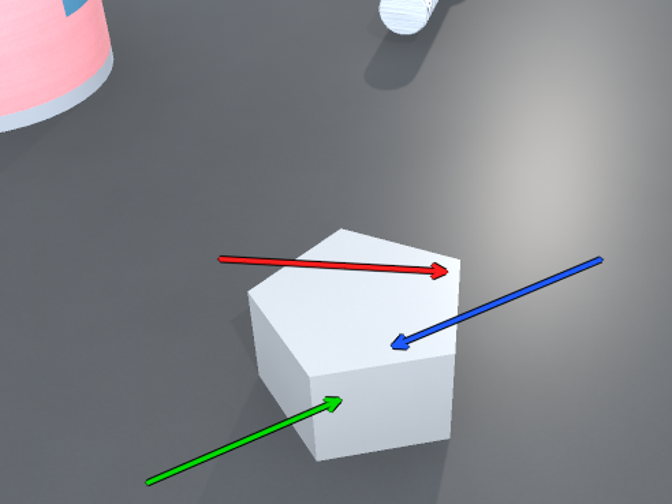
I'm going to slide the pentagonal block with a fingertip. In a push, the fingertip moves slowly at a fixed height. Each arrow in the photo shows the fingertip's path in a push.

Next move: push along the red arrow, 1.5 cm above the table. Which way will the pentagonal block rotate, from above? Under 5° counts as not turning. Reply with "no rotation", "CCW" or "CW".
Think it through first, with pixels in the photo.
The push goes from [220, 259] to [444, 271].
In the photo, it goes mostly right.
The center of mass is at [363, 342]. Projected to the push's height, it's at [363, 330].
The push's line passes above the center of mass.
Pushing right, above the center of mass, turns it clockwise.
Answer: CW
